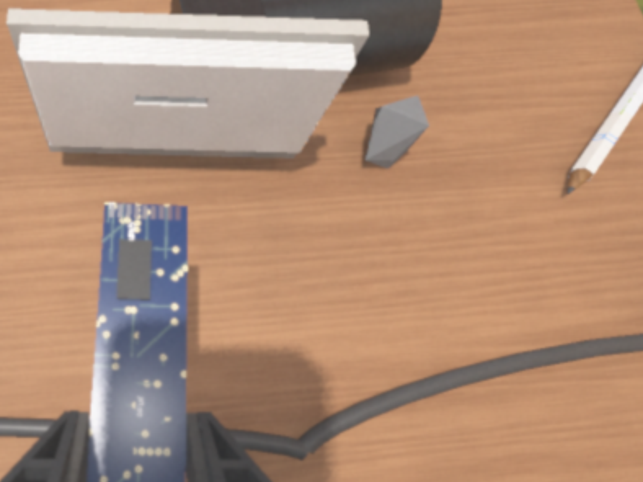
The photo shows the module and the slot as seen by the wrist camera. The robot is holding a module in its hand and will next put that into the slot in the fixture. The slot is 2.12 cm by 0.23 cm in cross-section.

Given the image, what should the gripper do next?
Move the module 6.6 mm right and 12.0 mm away from the camera. Then guide it straight in.
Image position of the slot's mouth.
[171, 101]
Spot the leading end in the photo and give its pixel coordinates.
[146, 205]
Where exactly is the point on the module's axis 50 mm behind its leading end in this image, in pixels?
[138, 413]
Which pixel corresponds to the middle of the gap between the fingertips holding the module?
[137, 431]
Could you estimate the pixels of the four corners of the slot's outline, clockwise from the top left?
[135, 97], [206, 99], [205, 105], [135, 102]
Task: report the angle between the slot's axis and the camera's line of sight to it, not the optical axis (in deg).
48.8°
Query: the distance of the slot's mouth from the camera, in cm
13.7 cm
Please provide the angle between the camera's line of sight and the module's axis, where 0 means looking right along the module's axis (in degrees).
61.3°
